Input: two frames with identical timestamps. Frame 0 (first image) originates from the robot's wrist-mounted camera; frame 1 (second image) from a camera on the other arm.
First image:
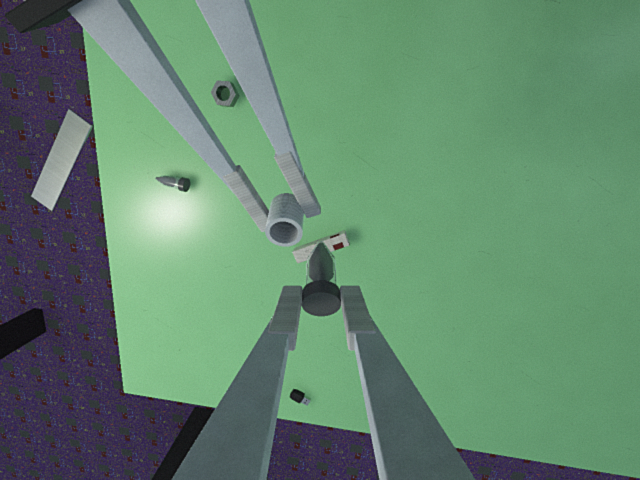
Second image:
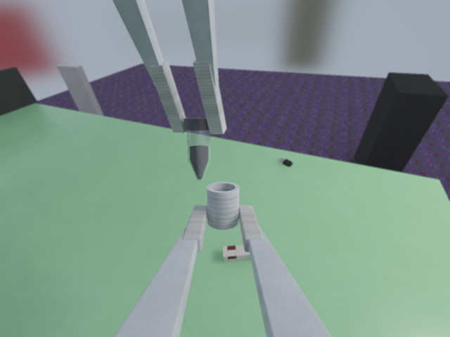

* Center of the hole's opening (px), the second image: (222, 187)
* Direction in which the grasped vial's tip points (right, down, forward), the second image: [0.00, 0.97, 0.23]
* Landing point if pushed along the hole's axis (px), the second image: (199, 180)
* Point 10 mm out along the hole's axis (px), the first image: (282, 245)

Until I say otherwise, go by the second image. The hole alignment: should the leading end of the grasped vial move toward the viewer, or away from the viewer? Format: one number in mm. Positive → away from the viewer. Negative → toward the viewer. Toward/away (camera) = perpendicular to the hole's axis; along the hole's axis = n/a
-15.3

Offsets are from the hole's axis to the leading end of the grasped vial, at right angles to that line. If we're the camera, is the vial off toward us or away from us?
away from us
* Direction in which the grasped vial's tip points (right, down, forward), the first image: [0.01, -0.65, 0.76]
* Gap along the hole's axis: 0.2 mm

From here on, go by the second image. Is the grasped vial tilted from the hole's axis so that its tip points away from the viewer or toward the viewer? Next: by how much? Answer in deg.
0 deg
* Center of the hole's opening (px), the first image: (283, 232)
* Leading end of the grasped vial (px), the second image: (199, 179)
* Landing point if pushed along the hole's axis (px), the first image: (320, 243)
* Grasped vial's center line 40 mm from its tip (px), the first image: (321, 302)
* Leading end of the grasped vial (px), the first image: (320, 243)
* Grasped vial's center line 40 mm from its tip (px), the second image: (198, 120)
